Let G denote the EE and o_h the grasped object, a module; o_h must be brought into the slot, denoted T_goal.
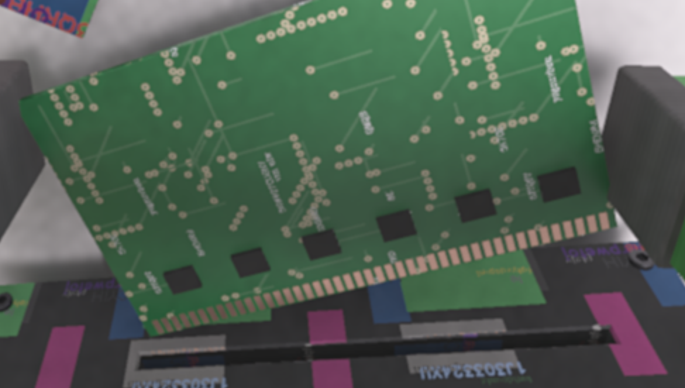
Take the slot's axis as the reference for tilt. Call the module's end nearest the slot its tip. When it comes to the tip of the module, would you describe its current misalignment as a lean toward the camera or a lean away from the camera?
Toward
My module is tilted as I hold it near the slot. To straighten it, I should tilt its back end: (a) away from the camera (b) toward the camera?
b
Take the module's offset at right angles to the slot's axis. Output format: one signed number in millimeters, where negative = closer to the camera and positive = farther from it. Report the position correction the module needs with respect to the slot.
-4.6
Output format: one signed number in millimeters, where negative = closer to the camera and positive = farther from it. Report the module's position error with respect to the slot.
4.6
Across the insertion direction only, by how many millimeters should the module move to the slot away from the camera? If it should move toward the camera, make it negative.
-4.6 mm
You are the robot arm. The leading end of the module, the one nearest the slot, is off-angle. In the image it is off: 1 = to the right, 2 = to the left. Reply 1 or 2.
1
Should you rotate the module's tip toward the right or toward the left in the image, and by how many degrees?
Toward the left, 15°
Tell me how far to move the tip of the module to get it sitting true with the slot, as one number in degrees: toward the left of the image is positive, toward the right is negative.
15°
